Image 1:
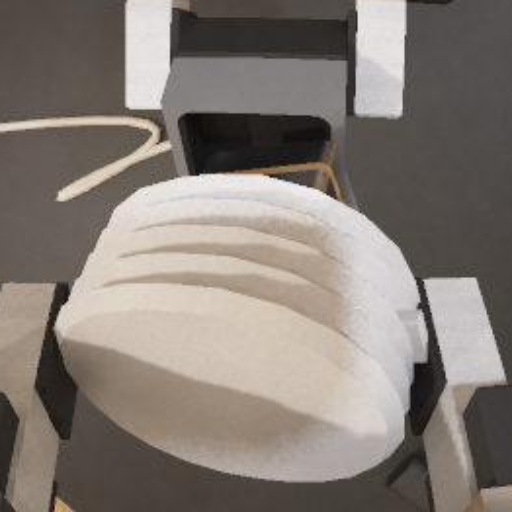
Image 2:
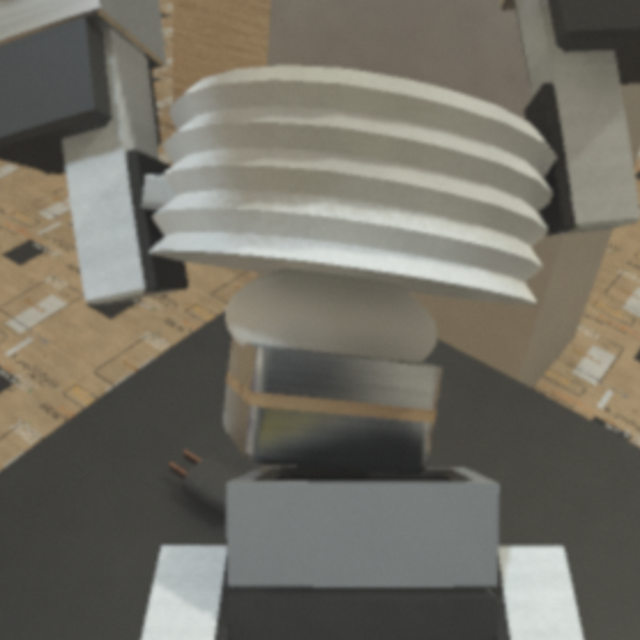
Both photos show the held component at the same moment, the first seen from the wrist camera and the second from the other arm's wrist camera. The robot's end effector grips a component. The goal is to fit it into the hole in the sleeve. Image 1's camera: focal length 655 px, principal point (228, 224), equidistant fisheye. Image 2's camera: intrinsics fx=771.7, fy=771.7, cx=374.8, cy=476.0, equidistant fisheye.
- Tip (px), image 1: (290, 193)
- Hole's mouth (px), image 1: (257, 165)
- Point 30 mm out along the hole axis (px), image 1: (234, 321)
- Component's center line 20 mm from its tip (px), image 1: (262, 282)
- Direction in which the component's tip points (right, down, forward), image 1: [0.28, -0.71, 0.65]
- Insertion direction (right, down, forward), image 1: [0.14, -0.81, 0.57]
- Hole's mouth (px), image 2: (362, 473)
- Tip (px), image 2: (317, 450)
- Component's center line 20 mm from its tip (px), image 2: (337, 297)
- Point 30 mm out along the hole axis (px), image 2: (364, 237)
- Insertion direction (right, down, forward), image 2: [0.00, 1.00, 0.07]
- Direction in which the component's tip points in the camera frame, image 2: [-0.14, 0.97, 0.21]
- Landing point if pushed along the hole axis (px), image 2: (317, 471)
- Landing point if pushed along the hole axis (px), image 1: (292, 181)
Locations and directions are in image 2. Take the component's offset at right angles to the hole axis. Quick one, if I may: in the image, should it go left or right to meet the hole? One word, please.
right
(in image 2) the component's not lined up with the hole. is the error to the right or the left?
to the left
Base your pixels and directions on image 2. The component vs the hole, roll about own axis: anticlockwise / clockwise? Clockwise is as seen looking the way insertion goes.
Anticlockwise
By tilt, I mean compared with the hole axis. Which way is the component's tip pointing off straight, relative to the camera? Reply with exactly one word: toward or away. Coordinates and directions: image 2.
away
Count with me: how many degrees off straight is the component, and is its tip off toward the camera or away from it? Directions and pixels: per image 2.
8 degrees, away from the camera.
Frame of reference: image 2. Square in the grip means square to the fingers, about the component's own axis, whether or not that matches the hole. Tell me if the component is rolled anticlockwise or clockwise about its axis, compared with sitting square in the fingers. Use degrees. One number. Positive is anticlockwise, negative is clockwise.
21
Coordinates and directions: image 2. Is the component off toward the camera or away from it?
away
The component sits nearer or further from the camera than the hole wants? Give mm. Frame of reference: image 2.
Further, 4 mm.
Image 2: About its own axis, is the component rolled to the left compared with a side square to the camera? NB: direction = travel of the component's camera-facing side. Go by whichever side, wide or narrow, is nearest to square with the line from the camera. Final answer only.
No
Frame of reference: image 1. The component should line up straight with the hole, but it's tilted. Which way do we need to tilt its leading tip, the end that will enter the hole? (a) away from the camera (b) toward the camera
b
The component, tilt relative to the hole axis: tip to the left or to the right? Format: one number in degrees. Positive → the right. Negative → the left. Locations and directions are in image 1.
8
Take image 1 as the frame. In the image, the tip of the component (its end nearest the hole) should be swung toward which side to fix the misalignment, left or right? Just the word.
left
